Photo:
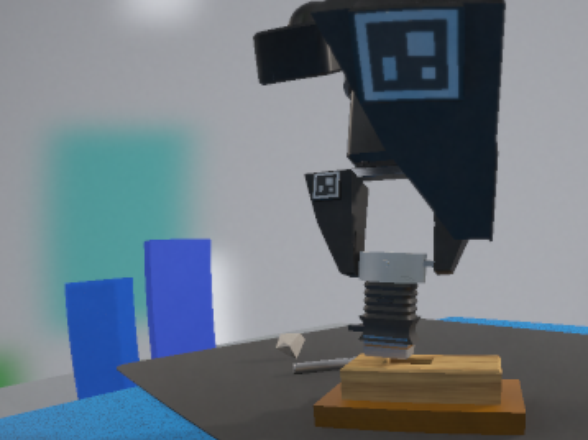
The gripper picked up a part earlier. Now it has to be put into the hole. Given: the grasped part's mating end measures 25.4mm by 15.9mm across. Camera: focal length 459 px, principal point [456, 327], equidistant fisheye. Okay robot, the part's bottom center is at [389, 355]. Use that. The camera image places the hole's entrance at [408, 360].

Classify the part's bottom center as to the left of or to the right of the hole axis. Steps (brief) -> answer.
Bottom at [389, 355], hole at [408, 360]
Gap along the axis ≈ 3.1 mm
Pushed straight in, it lands at [389, 360]
Its miss has a component of 19.4 px to the left
Scale that way ≈ 1.73 px/mm
Offset = 19.4 / 1.73 = 11.2 mm
Answer: Left
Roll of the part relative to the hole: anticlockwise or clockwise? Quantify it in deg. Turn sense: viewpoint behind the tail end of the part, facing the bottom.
6° clockwise
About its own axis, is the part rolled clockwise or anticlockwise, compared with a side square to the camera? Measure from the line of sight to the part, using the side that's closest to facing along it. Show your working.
Across its bottom, its midline runs from [369, 353] to [409, 357]
Square to the camera, that would run from [368, 354] to [410, 355]
So it's rolled about 18° clockwise
Answer: Clockwise
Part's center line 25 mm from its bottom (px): [390, 312]
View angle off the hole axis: 77°
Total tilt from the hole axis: 3°
